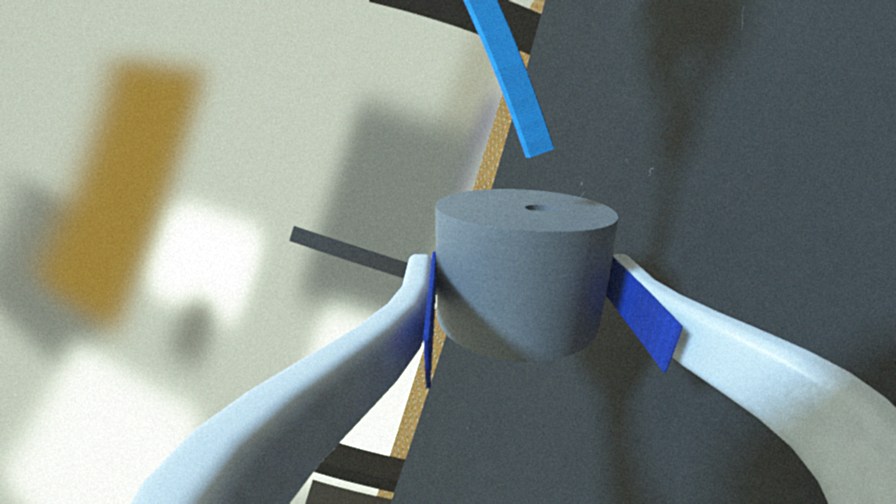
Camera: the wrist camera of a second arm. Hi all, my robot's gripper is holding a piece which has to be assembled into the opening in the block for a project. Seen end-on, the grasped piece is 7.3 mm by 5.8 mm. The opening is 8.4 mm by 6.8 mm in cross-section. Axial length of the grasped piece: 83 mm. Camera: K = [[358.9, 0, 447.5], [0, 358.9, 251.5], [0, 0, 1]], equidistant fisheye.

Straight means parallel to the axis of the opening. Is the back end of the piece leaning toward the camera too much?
Yes
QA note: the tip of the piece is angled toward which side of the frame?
Right
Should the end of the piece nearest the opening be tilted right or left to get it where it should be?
left
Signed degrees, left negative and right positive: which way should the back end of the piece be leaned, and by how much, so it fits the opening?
+20°
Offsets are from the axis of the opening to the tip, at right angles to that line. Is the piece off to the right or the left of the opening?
It's off to the left.
